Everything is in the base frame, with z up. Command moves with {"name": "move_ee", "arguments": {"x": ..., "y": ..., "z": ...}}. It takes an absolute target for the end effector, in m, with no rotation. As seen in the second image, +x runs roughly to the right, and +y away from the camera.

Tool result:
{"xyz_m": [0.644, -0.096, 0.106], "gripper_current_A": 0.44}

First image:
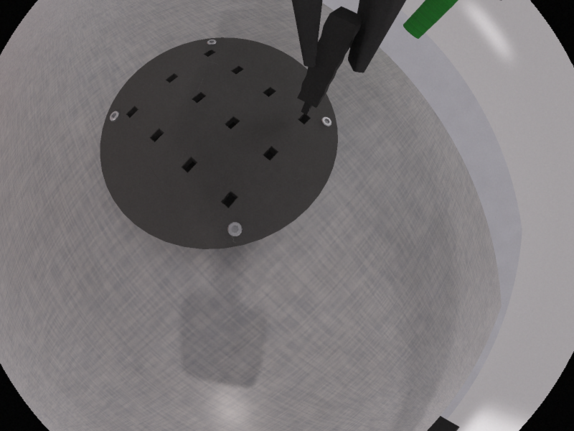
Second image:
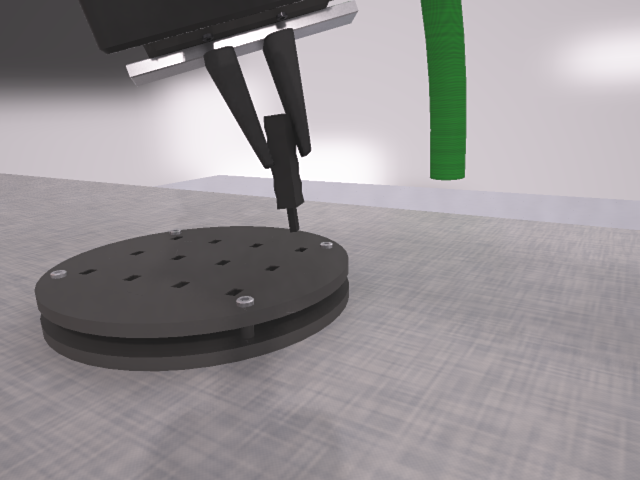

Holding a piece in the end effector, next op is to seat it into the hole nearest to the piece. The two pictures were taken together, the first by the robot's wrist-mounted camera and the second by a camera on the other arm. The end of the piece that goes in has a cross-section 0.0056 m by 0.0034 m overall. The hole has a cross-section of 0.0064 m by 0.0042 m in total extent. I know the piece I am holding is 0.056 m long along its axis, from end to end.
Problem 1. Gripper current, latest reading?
0.44 A
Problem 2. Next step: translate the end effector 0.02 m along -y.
{"name": "move_ee", "arguments": {"x": 0.644, "y": -0.116, "z": 0.106}}
